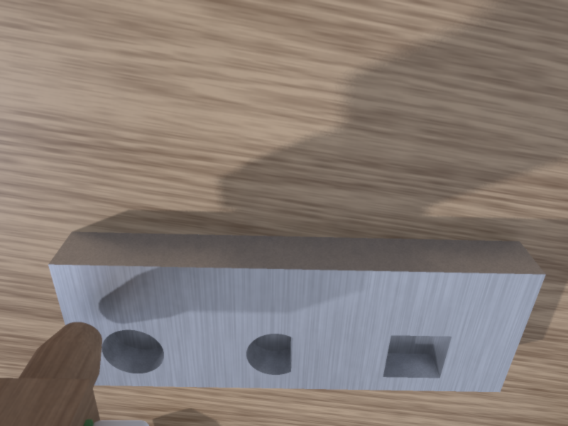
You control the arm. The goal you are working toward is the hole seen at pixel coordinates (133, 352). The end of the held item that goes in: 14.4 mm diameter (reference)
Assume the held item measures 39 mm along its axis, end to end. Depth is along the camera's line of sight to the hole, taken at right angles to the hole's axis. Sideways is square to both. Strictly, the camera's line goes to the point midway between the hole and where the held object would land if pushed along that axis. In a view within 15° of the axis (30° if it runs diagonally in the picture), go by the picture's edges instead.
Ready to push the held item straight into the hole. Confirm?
No. Shift the held item 12.9 mm to the right and 6.9 mm further from the camera. Then slide it straight in.

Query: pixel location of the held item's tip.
x=81, y=337

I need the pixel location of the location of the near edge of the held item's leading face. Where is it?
x=86, y=323

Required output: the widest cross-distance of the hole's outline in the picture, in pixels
63

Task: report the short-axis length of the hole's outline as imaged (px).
42

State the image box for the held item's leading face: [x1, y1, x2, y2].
[60, 321, 102, 352]

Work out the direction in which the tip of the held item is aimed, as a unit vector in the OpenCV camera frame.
[0.00, -0.47, 0.88]

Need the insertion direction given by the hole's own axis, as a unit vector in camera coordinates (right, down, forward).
[0.00, -0.50, 0.86]

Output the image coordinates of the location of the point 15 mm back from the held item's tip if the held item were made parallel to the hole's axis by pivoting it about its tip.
x=54, y=390

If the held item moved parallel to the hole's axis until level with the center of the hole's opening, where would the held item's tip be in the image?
x=91, y=318
